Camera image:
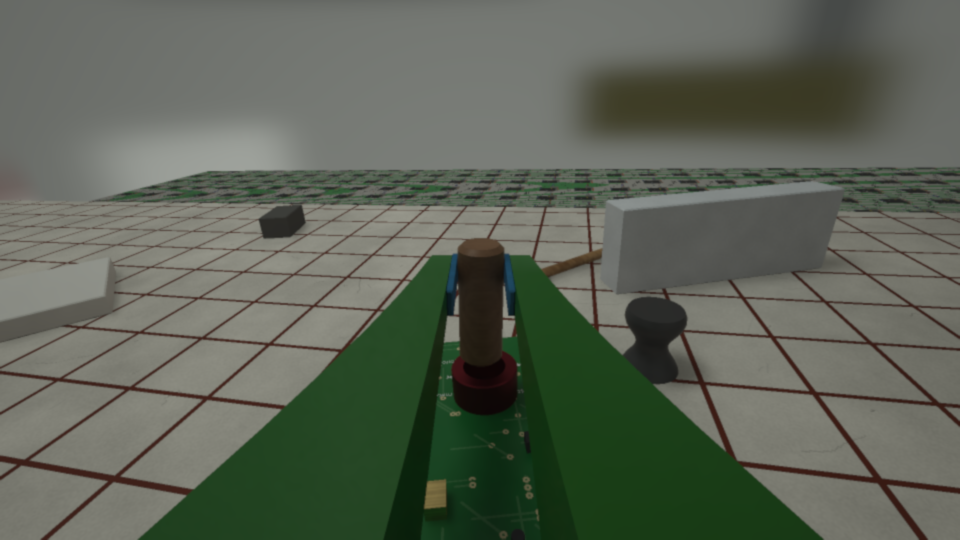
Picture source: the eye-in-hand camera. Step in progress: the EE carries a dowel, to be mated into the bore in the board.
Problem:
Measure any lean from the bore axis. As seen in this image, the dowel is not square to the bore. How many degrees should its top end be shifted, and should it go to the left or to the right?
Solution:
3 degrees, to the left
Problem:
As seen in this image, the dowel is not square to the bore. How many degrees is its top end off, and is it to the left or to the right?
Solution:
3 degrees, to the right
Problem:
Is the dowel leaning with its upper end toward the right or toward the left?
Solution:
Its upper end is leaning toward the right.
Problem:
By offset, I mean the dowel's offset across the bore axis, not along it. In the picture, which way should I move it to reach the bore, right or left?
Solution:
right
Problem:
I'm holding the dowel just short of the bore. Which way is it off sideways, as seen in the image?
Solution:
Left.
